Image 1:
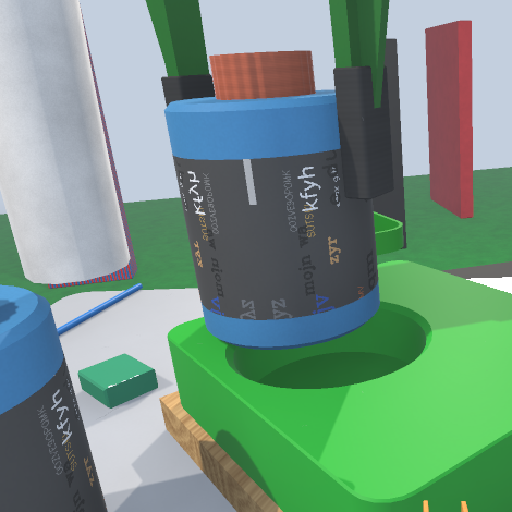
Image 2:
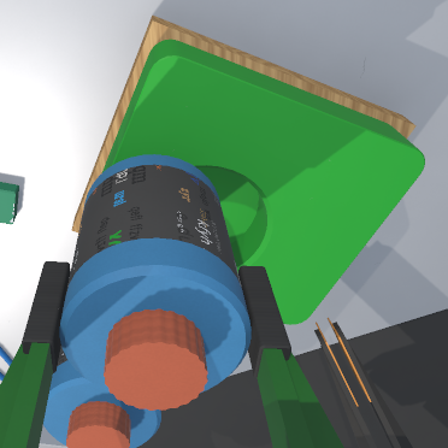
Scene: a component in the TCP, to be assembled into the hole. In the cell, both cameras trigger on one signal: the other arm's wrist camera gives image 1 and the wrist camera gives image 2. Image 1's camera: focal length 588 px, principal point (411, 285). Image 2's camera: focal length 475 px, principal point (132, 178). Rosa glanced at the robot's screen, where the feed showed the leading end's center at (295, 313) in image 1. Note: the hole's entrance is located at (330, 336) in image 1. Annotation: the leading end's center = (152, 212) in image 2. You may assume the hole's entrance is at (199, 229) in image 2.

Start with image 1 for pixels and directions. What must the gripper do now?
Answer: Shift the component 0.011 m right and 0.021 m towards the camera. Then push it straight in.
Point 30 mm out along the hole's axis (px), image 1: (321, 245)
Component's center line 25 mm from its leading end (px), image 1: (286, 243)
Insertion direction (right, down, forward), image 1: [0.04, 0.94, 0.35]
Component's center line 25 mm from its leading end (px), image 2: (152, 248)
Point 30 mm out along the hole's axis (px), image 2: (207, 273)
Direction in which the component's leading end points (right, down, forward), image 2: [0.02, -0.50, 0.87]
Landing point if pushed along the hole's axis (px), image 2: (152, 211)
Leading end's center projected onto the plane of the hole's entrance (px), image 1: (295, 315)
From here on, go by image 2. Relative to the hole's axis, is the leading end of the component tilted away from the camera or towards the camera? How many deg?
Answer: 1° towards
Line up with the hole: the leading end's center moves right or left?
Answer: Right
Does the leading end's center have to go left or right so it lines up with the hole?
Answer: Right
